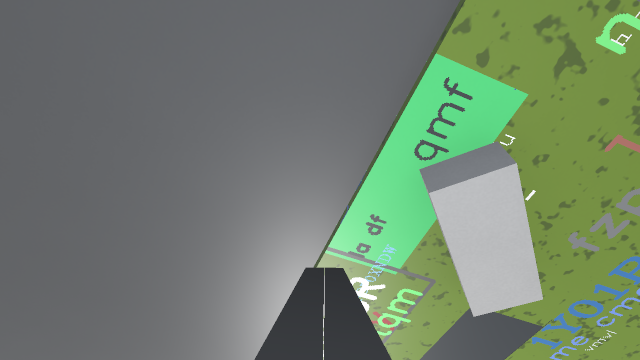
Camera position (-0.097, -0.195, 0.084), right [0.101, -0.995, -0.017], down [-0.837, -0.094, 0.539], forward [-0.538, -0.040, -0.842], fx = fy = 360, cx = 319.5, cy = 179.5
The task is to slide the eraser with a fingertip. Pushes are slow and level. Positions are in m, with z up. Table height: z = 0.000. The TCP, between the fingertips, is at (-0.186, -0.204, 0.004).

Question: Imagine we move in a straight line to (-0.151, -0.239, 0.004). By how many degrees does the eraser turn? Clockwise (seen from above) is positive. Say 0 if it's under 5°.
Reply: 31
